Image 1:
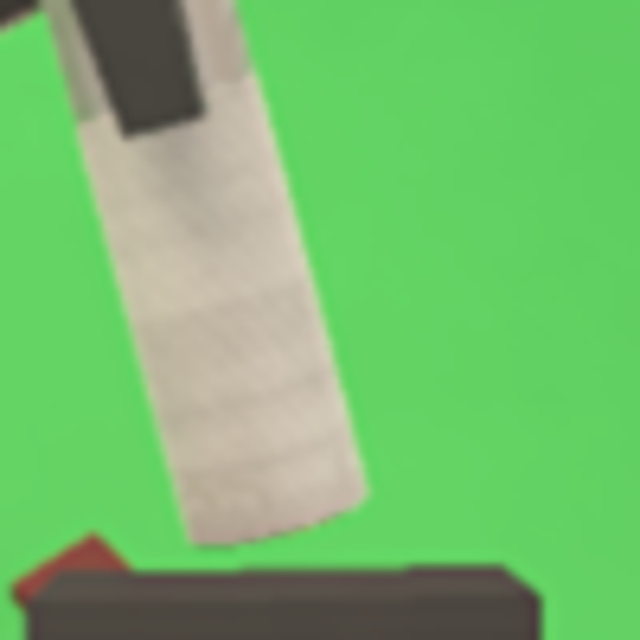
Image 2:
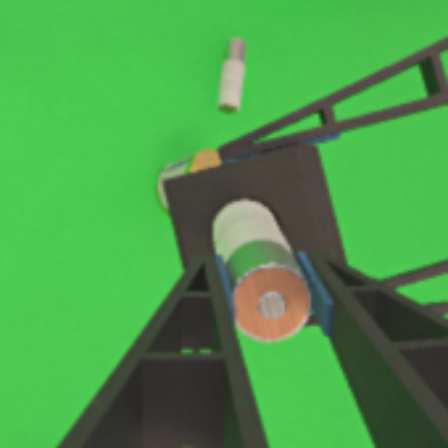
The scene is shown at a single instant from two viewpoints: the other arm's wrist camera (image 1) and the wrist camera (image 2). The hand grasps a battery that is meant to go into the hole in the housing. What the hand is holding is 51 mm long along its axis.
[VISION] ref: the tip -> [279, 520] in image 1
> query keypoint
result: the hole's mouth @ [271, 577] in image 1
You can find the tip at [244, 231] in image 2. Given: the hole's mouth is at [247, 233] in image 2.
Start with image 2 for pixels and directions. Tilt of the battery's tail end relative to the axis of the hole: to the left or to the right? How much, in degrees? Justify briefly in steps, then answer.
Tip at [244, 231]
50 mm back along its center line: [271, 304]
If it were straight, that would be at [189, 246]
The difference has a component of 78.1 px to the right
At about 5.74 px/mm, that's 78.1 / 5.74 = 13.6 mm
Its tail end leans asin(13.6 / 50) = 16° that way, so its tip points to the left
Final answer: right, 16 degrees
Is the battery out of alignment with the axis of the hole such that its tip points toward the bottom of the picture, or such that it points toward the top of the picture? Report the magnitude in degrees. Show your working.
Tip at [244, 231]
50 mm back along its center line: [271, 304]
If it were straight, that would be at [189, 246]
The difference has a component of 58.9 px toward the bottom of the picture
At about 5.79 px/mm, that's 58.9 / 5.79 = 10.2 mm
Its tail end leans asin(10.2 / 50) = 12° that way, so its tip points toward the top of the picture
Final answer: up, 12 degrees
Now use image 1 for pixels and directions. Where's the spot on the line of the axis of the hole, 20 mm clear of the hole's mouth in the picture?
[266, 320]
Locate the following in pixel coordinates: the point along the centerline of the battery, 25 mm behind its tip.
[194, 207]
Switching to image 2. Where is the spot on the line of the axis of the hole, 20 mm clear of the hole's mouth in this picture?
[230, 238]
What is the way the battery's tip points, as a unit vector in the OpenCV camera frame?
[-0.03, -0.01, 1.00]
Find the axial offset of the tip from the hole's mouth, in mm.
4.3 mm
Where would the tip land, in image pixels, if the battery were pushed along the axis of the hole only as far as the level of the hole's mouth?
[247, 230]
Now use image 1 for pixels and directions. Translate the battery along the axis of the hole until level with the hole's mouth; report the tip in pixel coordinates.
[279, 576]
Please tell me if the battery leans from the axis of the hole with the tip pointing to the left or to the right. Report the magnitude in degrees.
right, 14 degrees
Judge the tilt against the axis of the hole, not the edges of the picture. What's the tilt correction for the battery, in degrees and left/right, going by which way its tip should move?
14° left
